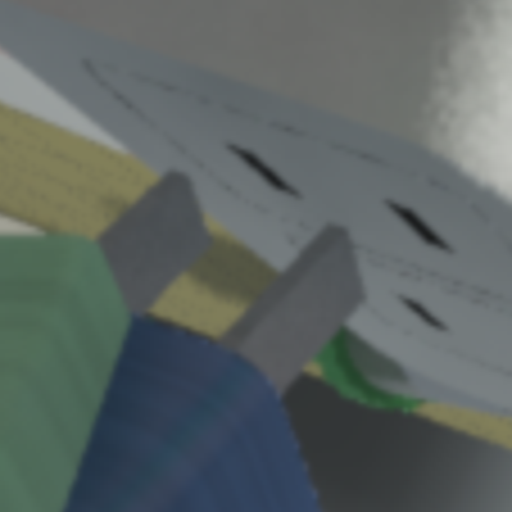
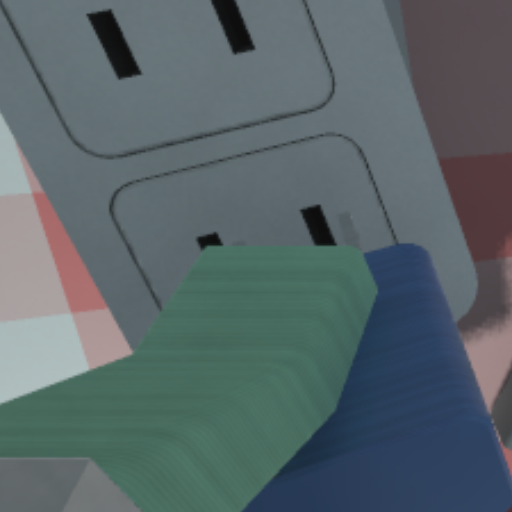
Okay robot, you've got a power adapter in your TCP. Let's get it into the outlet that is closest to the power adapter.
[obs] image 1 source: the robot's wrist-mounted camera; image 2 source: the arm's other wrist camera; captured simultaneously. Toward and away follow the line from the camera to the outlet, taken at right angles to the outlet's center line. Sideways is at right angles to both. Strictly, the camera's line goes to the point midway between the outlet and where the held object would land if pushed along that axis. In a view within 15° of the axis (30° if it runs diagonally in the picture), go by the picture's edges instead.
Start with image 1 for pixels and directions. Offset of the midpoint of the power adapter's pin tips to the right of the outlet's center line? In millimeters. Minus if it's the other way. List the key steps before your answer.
Tip at (272,230), outlet at (341,198)
Gap along the axis ≈ 3.6 mm
Pushed straight in, it lands at (296,183)
Its miss has a component of 46.7 px to the left
Scale that way ≈ 15.59 px/mm
Offset = 46.7 / 15.59 = 3.0 mm
So: -3.0
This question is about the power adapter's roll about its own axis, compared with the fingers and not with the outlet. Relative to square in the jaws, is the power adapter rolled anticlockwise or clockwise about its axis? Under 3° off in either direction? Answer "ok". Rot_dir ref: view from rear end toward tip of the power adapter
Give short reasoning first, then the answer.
Across its tip, its midline runs from (186,200) to (360,260)
Square in the fingers, that would run from (186,200) to (360,260)
So it's rolled about 0°
So: ok
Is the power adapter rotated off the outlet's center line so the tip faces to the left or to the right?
Right
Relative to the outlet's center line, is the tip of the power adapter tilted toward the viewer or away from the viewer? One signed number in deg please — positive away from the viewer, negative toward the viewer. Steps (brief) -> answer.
If it were straight, the power adapter would be seen about 80° from end-on
It's seen about 59° from end-on
Its rear end leans 80 - 59 = 21° toward the viewer, so its tip points away from the viewer
So: 21
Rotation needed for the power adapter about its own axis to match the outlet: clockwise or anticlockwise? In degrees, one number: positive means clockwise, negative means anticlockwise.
0
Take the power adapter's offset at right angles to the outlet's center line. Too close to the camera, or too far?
Too far.
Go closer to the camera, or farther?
Closer.
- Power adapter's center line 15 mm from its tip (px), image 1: (129,377)
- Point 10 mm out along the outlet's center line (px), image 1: (274,329)
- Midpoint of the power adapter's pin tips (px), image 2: (300,243)
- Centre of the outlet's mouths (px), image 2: (270,247)
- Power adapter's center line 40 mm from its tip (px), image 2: (357,479)
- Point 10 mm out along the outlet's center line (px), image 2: (268,266)
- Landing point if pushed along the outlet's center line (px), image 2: (300,237)
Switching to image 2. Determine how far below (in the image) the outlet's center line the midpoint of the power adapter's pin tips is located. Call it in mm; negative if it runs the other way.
-0.9
